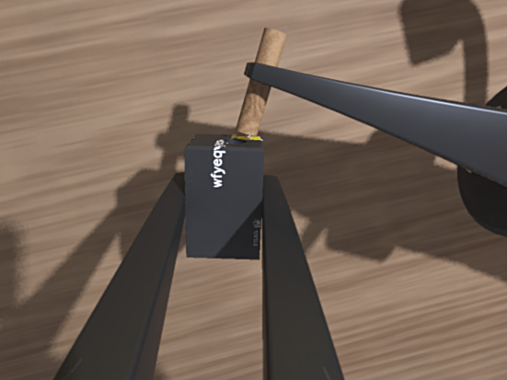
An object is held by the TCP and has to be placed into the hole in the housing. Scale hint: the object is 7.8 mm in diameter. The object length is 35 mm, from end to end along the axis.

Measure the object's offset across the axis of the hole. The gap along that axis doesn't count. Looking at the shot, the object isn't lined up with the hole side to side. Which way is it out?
Right
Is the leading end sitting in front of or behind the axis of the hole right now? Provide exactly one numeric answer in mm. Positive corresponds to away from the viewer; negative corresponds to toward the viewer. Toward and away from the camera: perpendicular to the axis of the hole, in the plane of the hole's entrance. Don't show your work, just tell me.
1.7
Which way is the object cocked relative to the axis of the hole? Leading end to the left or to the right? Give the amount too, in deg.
left, 15°
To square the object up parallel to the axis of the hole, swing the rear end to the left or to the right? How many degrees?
left, 15°
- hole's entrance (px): (234, 140)
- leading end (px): (246, 132)
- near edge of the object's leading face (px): (246, 134)
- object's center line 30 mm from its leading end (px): (271, 46)
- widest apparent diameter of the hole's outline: 24 px
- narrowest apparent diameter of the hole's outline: 5 px
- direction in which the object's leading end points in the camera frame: [-0.28, 0.93, 0.24]
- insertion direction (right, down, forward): [-0.03, 0.96, 0.28]
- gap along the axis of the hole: 2.9 mm
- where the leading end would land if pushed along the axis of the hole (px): (245, 140)
